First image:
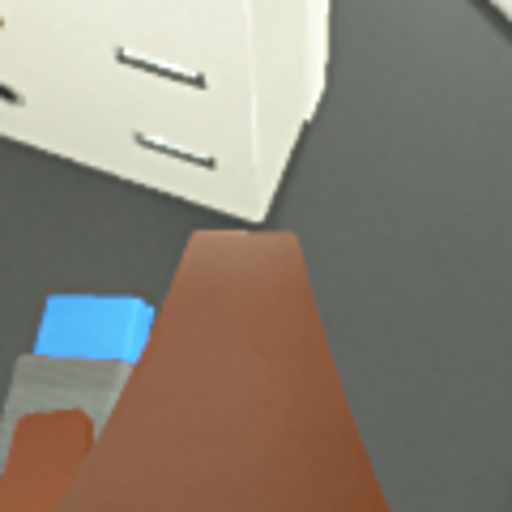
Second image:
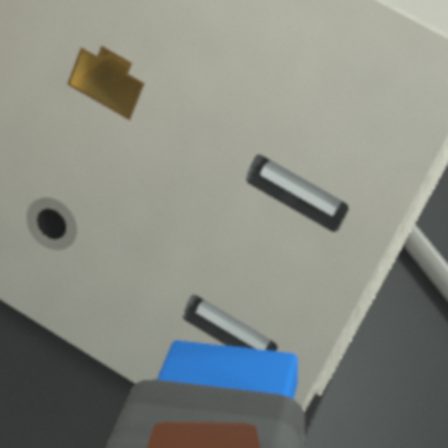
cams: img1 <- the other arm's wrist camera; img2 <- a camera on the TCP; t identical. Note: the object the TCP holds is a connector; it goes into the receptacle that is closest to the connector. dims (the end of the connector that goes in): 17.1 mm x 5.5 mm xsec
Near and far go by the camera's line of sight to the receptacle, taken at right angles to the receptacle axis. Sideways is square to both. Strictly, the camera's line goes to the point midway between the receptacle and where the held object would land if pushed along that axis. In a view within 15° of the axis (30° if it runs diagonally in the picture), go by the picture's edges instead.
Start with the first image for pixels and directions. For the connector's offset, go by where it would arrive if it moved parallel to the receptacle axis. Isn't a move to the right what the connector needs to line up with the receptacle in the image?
No

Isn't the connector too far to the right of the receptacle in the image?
Yes

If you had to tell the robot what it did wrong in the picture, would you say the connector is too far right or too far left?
I'd say it's too far right.

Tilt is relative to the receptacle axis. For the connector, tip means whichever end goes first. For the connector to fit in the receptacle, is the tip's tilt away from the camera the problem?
Yes

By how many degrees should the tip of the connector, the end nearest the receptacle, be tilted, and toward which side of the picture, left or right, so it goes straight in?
10° to the right

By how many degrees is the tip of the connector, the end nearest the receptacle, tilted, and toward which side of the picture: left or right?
10° to the left

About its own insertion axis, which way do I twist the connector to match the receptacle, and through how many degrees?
Clockwise, through 22 degrees.

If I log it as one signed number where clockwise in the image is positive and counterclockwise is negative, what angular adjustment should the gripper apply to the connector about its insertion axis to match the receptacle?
22°

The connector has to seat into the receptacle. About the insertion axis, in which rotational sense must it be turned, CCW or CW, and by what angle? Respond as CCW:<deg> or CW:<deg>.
CW:22
